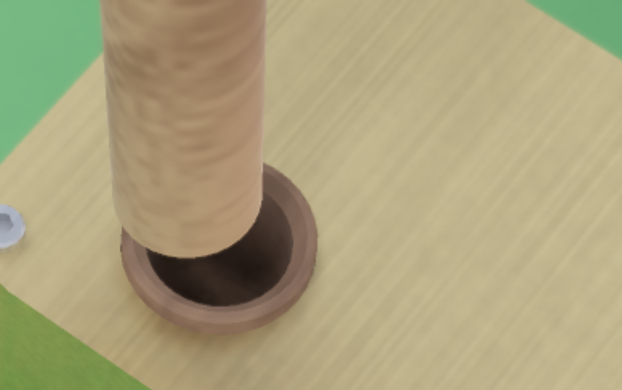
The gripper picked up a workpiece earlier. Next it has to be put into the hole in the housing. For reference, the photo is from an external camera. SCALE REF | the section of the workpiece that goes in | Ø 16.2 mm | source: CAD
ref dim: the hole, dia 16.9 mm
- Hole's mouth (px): (219, 234)
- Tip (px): (187, 193)
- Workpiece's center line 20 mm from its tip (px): (185, 85)
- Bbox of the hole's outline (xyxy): [145, 170, 294, 300]
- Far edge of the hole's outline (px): (226, 171)
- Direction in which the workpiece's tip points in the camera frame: [0.04, 0.45, 0.89]
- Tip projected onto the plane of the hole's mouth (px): (181, 257)
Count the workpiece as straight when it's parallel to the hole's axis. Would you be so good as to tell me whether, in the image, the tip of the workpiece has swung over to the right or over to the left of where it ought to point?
It has swung 4° over to the right.
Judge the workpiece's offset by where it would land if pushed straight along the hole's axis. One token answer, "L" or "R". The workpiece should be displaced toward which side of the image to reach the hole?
R
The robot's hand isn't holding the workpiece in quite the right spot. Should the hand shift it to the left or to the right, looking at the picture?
It should shift it to the right.
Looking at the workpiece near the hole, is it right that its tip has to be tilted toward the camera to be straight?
No
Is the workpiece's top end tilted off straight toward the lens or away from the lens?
Away from the lens, 2 degrees.
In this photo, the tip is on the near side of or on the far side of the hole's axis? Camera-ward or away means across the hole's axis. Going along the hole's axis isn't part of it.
Near side
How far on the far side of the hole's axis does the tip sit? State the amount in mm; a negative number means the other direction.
-3.5
